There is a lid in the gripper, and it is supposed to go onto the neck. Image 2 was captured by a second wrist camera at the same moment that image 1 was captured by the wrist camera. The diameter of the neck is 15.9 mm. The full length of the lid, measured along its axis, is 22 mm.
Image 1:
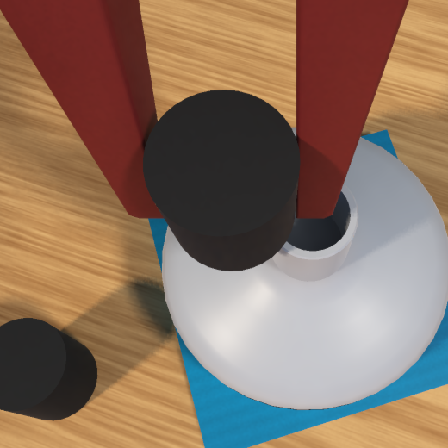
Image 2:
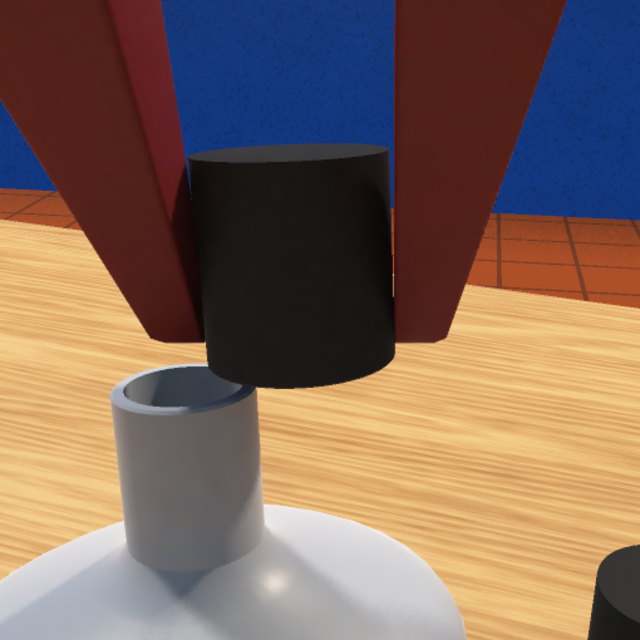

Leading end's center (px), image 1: (233, 210)
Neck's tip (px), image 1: (312, 213)
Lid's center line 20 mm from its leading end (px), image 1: (223, 166)
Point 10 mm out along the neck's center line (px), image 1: (314, 194)
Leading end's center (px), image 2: (302, 358)
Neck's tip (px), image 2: (184, 385)
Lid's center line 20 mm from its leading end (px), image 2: (290, 174)
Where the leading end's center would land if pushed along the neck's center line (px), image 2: (303, 383)
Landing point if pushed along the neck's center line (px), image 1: (234, 215)
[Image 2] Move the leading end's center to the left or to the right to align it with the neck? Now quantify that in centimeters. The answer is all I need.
Left, 1.31 cm
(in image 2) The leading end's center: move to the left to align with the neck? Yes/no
Yes
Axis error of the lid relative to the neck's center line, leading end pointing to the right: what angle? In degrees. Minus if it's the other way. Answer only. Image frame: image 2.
1.1
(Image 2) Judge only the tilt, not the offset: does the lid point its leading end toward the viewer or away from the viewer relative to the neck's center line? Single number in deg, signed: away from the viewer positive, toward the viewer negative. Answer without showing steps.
-0.9
